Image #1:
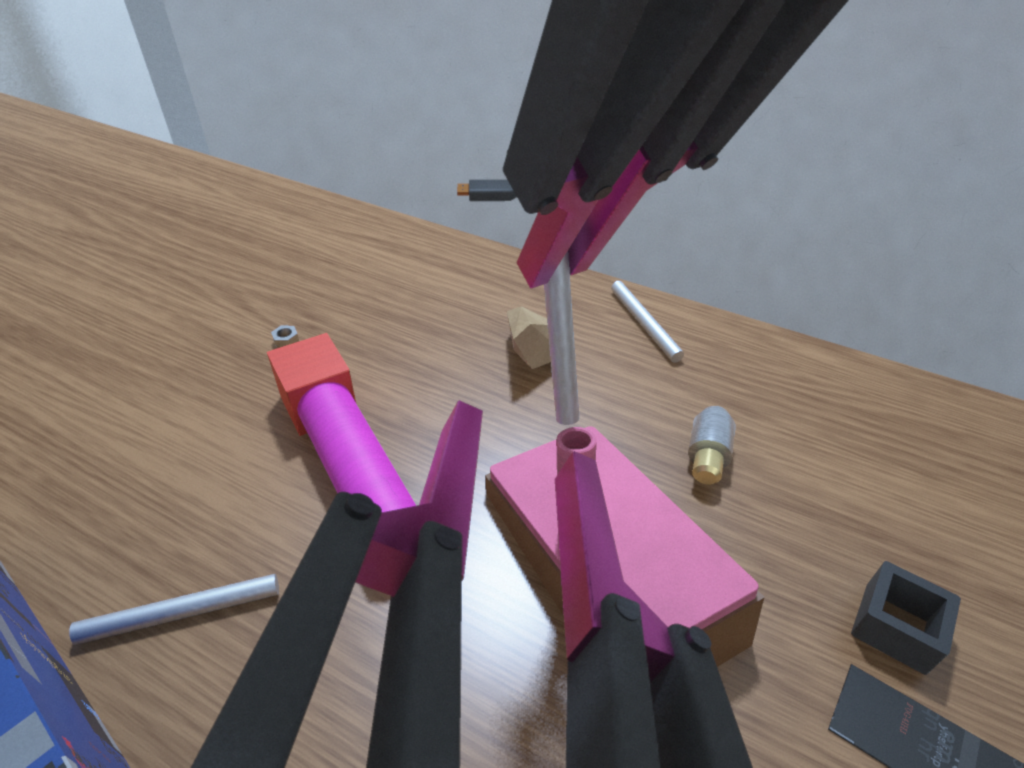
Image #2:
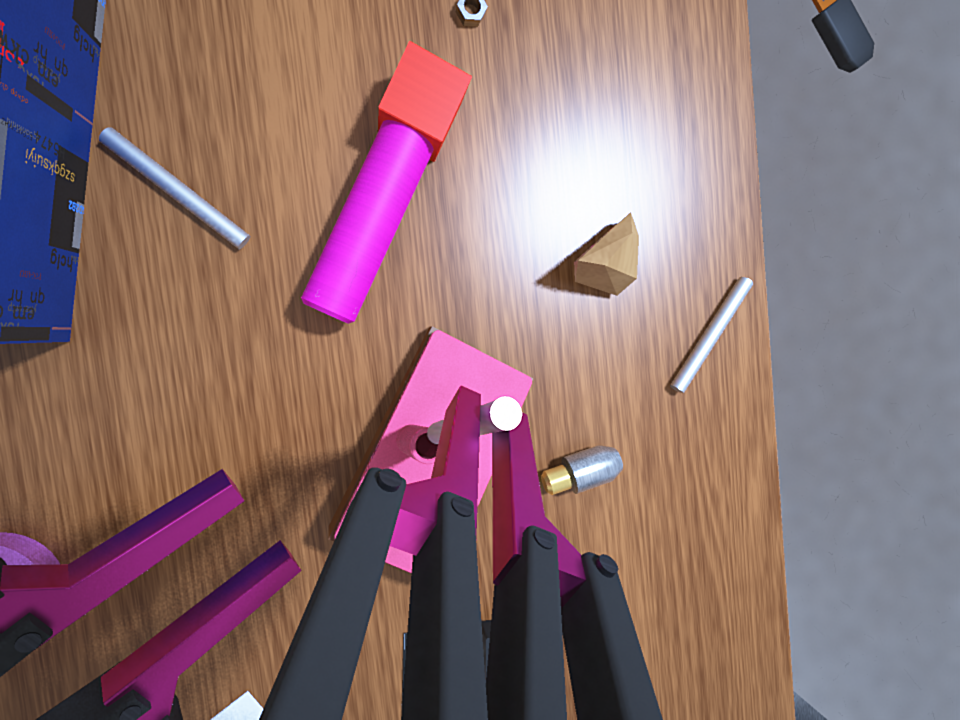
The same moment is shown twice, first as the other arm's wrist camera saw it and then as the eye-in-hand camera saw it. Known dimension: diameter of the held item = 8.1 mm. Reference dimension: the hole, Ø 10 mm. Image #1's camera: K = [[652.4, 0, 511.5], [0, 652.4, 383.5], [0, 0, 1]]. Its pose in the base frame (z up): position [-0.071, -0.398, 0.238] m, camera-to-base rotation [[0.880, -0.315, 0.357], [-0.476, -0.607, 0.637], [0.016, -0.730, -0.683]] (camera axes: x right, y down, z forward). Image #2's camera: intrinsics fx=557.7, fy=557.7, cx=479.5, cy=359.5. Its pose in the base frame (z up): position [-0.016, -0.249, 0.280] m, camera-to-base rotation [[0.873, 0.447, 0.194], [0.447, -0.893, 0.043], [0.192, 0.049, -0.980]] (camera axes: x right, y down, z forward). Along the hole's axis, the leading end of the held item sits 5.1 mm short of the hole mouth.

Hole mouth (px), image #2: (428, 445)
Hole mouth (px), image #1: (576, 438)

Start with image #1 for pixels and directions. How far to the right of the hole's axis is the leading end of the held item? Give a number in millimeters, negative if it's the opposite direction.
-3
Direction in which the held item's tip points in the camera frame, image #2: [-0.31, 0.19, 0.93]
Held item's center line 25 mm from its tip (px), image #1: (562, 353)
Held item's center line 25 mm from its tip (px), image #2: (456, 427)

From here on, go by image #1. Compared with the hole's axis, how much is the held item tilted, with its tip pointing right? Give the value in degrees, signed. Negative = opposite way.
4

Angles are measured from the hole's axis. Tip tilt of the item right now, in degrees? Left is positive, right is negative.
-4°
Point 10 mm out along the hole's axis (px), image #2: (433, 447)
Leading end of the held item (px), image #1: (567, 418)
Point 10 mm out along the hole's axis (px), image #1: (576, 415)
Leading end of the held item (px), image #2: (438, 432)
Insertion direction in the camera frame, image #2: [-0.26, 0.09, 0.96]

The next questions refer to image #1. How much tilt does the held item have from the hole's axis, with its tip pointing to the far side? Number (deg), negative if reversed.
-6

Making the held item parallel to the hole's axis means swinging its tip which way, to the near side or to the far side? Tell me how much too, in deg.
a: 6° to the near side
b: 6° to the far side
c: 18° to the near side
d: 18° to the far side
b
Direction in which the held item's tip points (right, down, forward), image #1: [0.11, 0.87, 0.49]
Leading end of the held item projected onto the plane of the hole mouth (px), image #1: (567, 429)
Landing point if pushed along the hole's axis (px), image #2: (435, 432)

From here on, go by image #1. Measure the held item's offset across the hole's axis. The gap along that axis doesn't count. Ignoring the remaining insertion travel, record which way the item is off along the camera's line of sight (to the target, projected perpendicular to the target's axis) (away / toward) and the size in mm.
Away, 5 mm

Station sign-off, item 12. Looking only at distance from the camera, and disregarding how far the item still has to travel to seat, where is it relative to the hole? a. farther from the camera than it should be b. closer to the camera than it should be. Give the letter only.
a

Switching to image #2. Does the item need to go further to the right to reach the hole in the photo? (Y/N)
N

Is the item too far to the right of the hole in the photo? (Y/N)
Y
